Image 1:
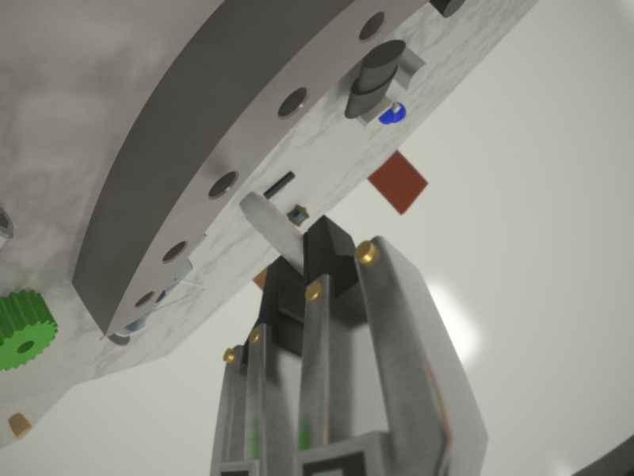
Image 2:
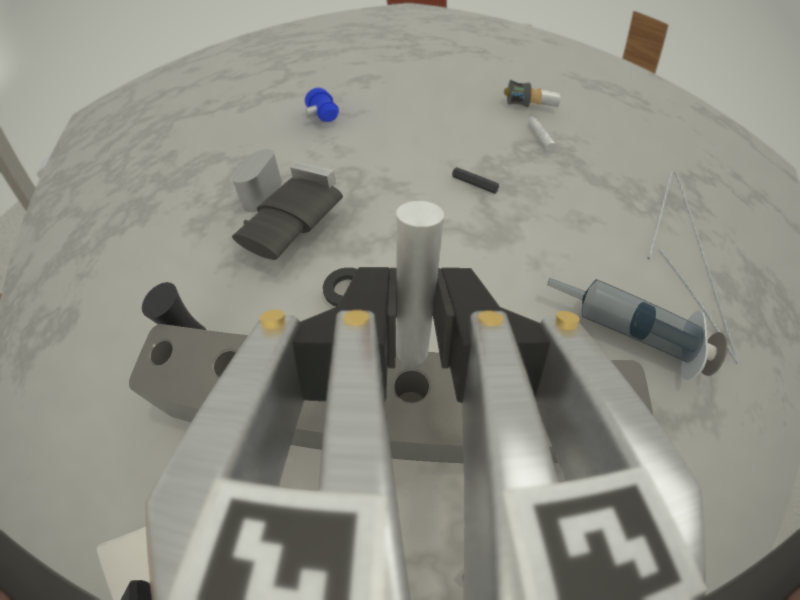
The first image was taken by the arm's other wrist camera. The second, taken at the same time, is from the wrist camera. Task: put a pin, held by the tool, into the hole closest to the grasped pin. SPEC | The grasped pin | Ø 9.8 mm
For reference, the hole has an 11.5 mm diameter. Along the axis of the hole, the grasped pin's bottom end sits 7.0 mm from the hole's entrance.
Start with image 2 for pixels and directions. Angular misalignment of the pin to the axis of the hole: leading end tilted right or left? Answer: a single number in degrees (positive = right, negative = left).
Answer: -1
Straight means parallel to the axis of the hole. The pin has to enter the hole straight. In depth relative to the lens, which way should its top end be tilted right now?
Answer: Toward the lens
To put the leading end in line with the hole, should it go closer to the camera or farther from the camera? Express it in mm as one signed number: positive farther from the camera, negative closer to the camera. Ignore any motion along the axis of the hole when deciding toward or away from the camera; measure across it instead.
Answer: -5.4
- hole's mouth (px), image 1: (223, 185)
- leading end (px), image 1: (246, 198)
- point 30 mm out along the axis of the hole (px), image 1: (285, 254)
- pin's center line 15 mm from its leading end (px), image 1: (277, 230)
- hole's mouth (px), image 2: (411, 385)
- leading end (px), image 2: (411, 361)
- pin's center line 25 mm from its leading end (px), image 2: (414, 309)
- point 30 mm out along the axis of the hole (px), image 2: (413, 340)
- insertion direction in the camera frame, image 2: [0.03, 0.59, 0.81]
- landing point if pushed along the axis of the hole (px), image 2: (411, 370)
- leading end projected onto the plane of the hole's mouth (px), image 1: (233, 183)
